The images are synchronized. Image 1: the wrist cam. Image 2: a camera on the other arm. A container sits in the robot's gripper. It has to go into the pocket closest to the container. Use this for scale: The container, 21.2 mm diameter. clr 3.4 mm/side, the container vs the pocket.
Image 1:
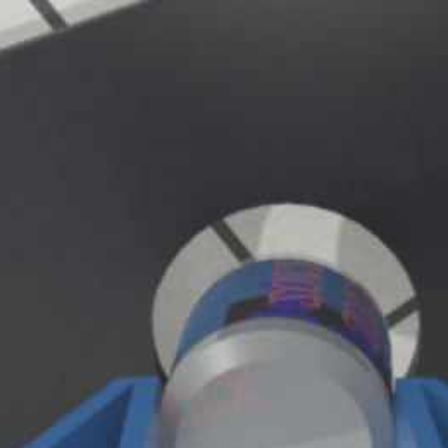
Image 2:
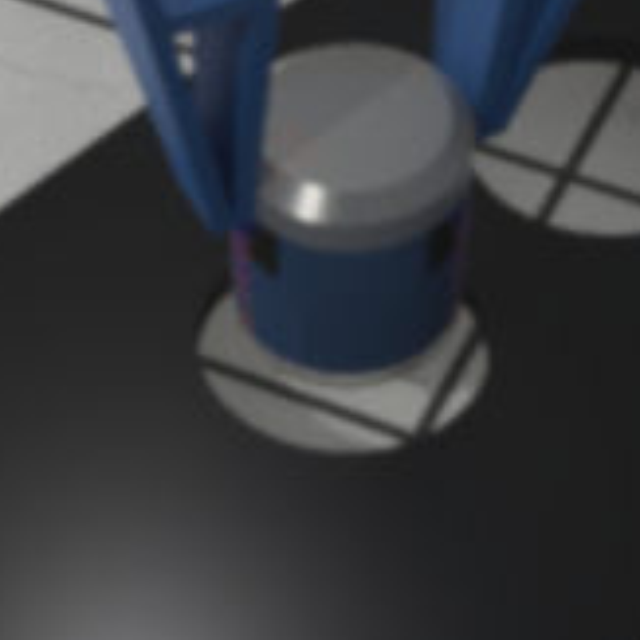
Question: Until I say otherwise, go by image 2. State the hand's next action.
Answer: It's lined up and straight, so guide it straight in.

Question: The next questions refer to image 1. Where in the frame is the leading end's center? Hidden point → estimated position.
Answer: [287, 346]

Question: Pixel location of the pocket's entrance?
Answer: [285, 335]

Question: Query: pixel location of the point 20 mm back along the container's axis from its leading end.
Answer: [276, 425]

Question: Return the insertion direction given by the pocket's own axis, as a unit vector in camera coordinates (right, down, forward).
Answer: [0.02, -0.39, 0.92]

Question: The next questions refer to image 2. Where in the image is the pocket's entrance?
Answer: [343, 336]

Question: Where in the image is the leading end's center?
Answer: [346, 313]

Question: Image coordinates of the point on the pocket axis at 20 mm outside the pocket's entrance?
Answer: [354, 185]

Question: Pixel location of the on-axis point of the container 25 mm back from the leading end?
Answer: [350, 122]

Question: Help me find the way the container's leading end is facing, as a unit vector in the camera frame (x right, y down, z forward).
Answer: [0.06, 0.49, 0.87]

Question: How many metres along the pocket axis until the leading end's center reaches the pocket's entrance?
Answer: 0.003 m

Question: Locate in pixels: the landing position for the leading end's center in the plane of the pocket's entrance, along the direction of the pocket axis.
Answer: [345, 335]

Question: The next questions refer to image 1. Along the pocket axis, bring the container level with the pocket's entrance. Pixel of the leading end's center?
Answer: [287, 335]
